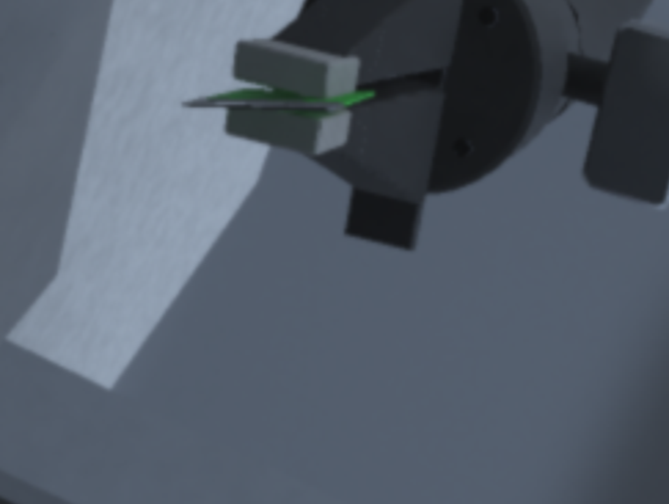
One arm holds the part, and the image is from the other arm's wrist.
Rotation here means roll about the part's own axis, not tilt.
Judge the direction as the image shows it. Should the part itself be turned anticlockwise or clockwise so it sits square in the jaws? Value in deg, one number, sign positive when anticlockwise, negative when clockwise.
-11
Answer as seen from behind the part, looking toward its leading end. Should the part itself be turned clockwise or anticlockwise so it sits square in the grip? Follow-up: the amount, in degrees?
11° anticlockwise
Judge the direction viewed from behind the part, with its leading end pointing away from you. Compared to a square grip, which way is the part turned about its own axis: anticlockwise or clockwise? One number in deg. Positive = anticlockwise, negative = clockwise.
-11
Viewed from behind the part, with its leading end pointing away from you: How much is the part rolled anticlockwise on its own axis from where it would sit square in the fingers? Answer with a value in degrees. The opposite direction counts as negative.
-11
